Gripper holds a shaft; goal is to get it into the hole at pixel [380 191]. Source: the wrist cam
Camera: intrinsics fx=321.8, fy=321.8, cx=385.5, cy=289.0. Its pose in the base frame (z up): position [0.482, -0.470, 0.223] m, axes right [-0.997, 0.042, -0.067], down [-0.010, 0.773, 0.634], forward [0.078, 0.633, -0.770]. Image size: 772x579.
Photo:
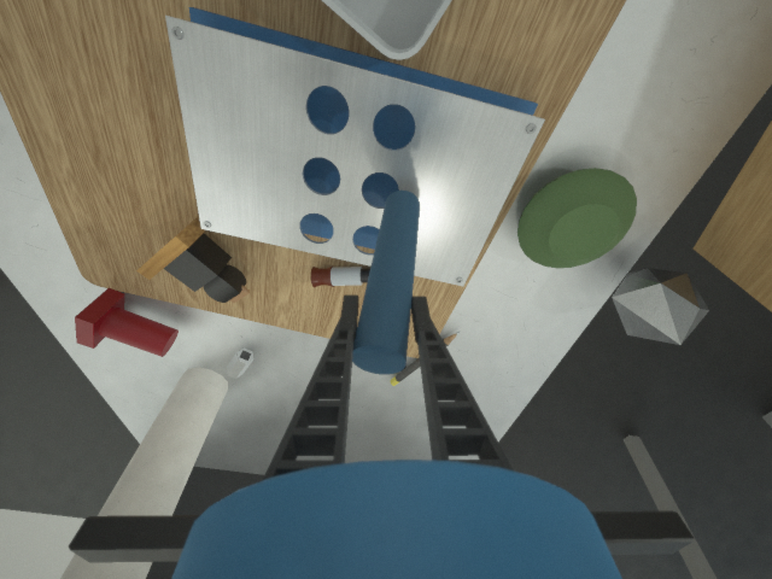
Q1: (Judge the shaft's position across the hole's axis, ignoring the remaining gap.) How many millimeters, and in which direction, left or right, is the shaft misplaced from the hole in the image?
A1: 15 mm, right

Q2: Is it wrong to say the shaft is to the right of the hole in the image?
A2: No

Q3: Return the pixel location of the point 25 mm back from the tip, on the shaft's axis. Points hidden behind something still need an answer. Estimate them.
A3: (398, 231)

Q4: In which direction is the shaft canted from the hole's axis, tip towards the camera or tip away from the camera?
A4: towards

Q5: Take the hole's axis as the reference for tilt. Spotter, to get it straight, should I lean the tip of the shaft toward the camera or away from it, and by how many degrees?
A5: Away from the camera, 8°

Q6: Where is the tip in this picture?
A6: (402, 206)

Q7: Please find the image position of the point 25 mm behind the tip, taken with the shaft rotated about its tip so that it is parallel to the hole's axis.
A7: (401, 226)

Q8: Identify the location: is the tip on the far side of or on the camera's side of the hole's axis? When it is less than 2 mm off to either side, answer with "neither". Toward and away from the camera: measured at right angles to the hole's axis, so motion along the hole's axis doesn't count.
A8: far side

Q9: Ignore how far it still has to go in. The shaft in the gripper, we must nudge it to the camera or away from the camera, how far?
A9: To the camera, 4 mm.

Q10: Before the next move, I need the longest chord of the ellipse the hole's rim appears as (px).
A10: 38

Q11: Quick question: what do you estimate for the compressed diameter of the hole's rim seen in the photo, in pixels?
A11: 36

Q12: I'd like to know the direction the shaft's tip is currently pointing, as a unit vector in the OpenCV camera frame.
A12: [0.12, -0.73, 0.67]

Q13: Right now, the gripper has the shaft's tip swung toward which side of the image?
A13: Right

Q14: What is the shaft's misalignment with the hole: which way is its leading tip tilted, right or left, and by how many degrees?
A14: Right, 2 degrees

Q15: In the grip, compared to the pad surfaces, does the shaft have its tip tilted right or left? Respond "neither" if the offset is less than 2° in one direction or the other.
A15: right

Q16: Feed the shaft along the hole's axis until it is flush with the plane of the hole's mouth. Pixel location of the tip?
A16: (403, 200)

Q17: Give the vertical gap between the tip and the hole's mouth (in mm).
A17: 8

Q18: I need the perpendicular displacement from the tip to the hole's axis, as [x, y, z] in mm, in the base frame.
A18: [14.0, -6.3, 0.0]

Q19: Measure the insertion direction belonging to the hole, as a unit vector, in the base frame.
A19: [0.00, 0.00, -1.00]

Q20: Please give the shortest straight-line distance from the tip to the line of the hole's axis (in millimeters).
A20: 15
